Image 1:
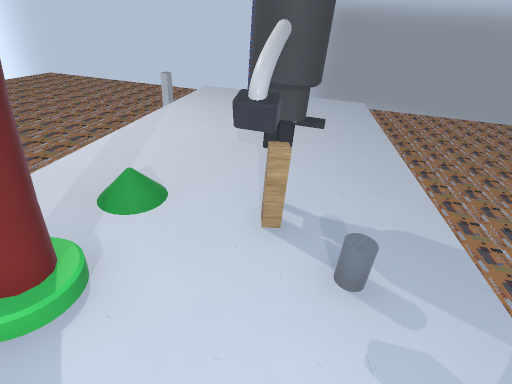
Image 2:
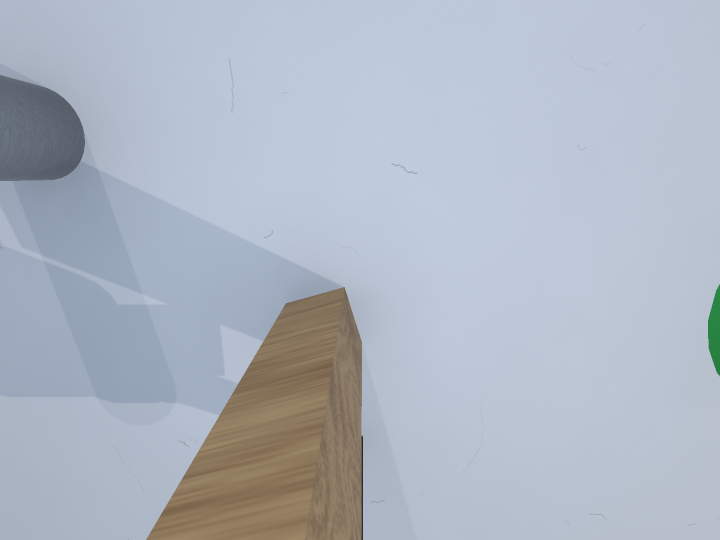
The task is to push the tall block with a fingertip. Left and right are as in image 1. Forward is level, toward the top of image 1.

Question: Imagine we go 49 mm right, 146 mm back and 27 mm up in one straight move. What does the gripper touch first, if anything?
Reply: The tall block
